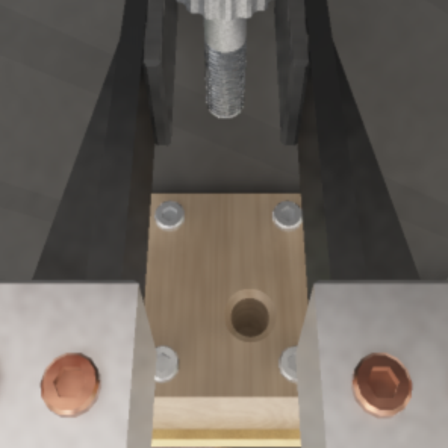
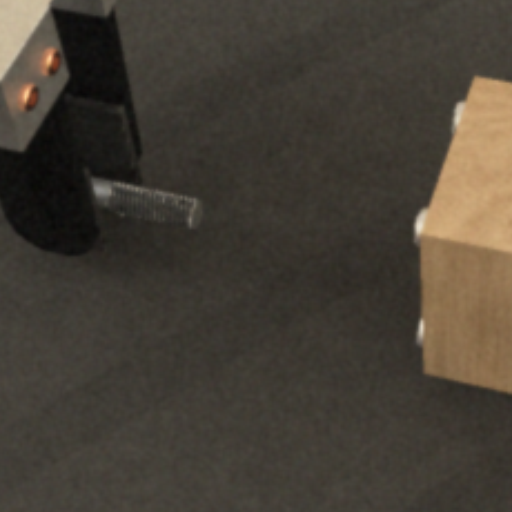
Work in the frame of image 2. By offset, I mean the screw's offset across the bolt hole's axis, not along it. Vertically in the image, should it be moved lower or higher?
Higher
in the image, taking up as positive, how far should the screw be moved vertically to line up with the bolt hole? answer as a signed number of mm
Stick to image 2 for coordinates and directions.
+14 mm
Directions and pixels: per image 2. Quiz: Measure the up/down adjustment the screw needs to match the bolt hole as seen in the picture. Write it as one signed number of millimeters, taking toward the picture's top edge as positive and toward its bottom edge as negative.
+14 mm
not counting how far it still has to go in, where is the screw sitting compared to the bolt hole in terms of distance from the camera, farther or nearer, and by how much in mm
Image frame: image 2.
farther, 11 mm
